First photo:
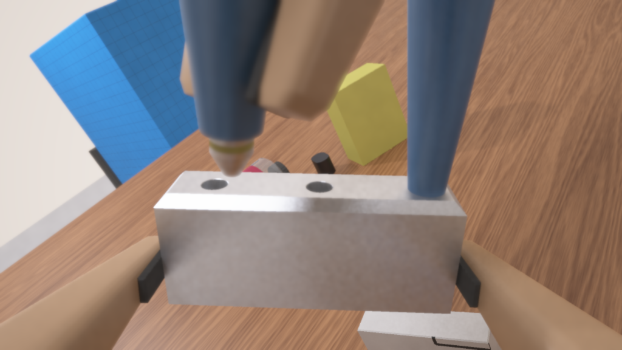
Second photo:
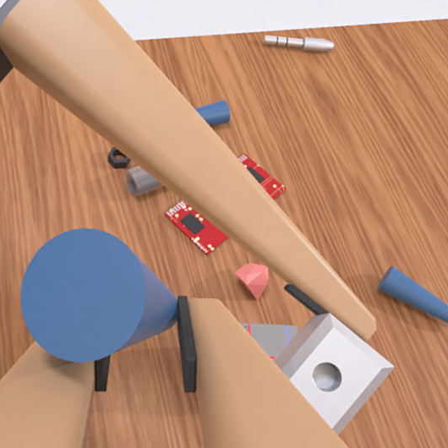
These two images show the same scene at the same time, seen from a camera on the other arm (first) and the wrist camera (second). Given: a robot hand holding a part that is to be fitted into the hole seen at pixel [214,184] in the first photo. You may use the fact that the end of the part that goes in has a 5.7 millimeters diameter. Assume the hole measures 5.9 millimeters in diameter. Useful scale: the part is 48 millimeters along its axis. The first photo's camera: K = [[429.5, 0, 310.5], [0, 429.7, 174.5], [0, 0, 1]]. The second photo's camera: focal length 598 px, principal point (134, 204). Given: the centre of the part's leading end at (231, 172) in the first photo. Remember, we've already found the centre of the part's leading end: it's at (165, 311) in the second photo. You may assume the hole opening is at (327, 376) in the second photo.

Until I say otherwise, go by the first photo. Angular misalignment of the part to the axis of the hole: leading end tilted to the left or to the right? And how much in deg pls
Left, 3.1°

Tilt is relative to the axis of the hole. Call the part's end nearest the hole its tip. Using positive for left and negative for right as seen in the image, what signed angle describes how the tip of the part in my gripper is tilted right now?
3.1°
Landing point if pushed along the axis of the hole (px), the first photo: (239, 276)
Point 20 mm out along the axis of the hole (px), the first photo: (206, 95)

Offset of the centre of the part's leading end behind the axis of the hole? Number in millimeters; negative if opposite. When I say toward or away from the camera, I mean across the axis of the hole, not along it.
-35.1

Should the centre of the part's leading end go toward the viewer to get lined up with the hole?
No

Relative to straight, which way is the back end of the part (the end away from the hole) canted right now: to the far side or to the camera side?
Camera side

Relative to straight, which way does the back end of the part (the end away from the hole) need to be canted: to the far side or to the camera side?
Far side
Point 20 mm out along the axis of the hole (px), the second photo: (347, 384)
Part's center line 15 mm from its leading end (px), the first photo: (231, 62)
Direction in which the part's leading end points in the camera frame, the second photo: [0.26, 0.21, 0.94]
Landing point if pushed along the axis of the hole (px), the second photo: (172, 314)

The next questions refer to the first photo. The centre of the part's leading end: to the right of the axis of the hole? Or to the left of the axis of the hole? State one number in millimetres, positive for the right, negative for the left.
3.0

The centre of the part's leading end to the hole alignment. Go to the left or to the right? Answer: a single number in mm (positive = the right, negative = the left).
-3.0
